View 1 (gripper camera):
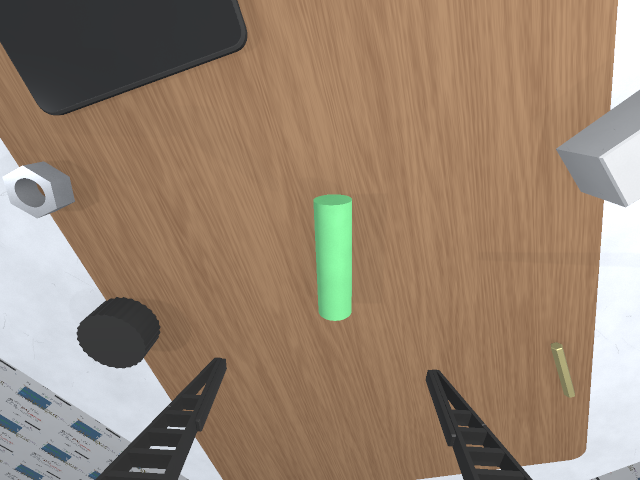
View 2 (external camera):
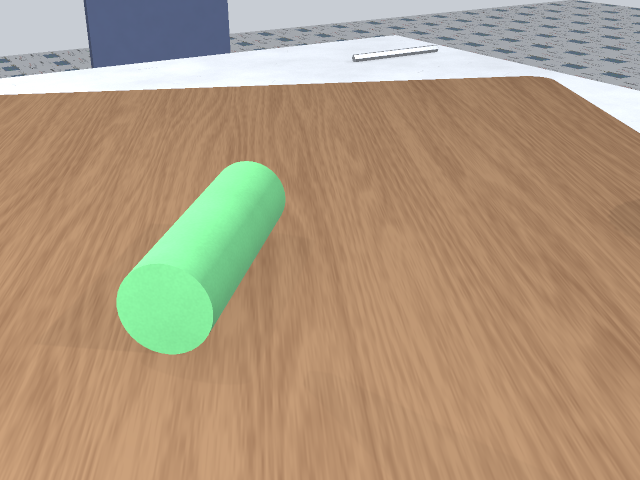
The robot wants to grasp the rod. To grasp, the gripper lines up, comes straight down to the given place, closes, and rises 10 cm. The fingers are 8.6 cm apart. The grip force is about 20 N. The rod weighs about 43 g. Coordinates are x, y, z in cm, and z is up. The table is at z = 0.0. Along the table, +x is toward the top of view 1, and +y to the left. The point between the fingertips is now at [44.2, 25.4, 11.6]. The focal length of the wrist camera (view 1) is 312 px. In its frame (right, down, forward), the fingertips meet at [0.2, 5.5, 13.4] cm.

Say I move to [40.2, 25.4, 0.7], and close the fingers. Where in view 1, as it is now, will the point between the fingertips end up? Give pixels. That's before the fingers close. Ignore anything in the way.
[328, 300]

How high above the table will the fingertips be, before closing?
0.7 cm

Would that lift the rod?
Yes

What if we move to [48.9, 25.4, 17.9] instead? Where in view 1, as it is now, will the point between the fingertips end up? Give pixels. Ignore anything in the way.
[320, 443]

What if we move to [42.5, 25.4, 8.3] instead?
[326, 344]

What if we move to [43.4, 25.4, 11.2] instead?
[325, 376]

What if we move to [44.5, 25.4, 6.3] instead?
[327, 293]

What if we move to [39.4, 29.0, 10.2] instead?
[258, 413]

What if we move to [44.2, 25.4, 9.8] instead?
[326, 339]

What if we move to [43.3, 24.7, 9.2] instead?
[341, 344]
